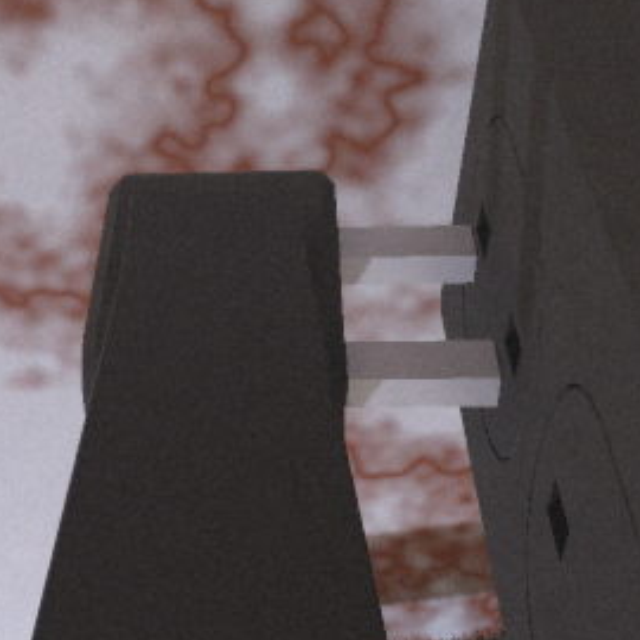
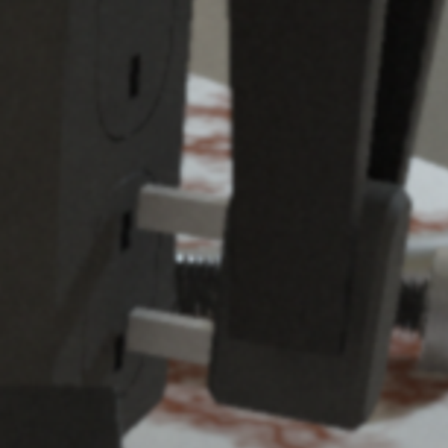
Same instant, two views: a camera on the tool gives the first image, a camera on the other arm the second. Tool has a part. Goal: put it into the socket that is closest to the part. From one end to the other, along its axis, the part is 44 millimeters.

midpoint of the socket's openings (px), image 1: (497, 284)
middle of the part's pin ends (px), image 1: (487, 309)
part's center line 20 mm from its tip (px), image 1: (312, 312)
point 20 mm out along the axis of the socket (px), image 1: (326, 282)
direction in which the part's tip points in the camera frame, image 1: [1.00, -0.01, -0.06]
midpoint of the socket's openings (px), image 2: (122, 293)
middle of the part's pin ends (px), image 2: (134, 267)
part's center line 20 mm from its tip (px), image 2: (246, 288)
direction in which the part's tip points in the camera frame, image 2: [-0.92, -0.23, 0.31]
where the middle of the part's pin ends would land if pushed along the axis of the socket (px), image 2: (123, 265)
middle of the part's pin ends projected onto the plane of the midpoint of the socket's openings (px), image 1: (504, 310)
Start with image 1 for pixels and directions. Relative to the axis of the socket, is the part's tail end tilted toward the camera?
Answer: no
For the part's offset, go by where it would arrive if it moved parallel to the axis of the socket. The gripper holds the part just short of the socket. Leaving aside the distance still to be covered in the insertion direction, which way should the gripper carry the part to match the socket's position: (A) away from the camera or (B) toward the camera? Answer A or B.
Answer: A
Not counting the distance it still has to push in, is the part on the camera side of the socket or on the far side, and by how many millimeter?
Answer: On the camera side, 4 mm.
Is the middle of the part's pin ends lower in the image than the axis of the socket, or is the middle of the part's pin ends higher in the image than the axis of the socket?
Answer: lower
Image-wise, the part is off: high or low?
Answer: Low
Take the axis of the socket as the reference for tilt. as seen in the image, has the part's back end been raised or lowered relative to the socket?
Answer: it's been lowered.
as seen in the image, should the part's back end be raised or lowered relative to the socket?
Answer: it should be raised.
